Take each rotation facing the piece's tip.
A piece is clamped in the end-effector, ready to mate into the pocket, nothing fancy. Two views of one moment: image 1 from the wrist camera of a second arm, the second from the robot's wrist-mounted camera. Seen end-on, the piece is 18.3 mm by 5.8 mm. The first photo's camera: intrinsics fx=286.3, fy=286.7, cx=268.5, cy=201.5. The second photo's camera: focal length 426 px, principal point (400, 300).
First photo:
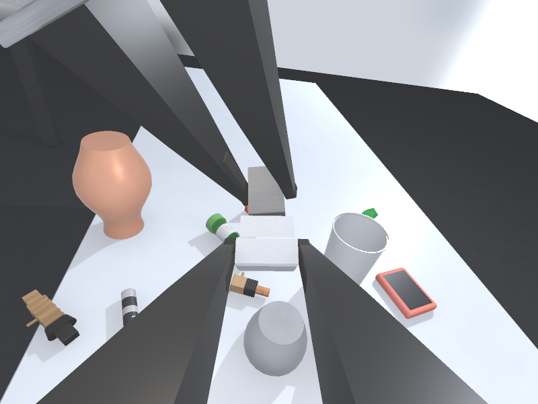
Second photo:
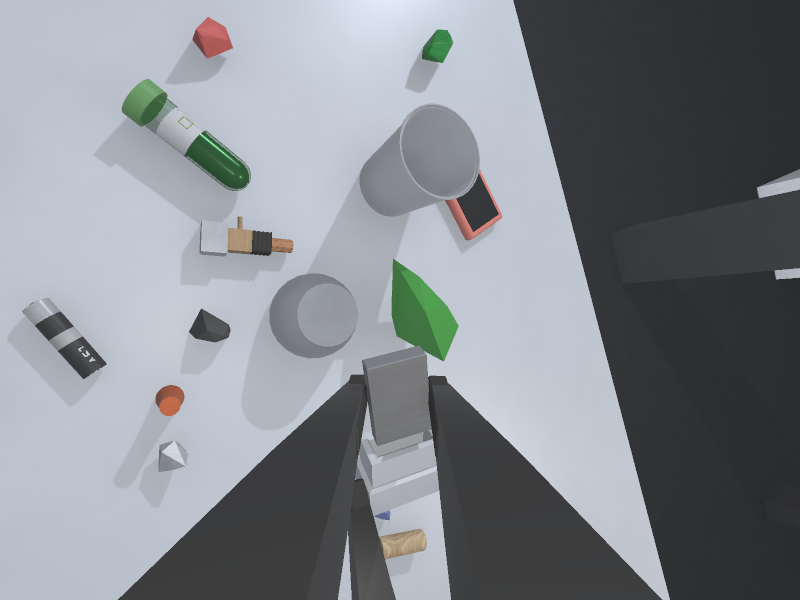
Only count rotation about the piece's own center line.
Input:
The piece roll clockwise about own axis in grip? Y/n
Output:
yes
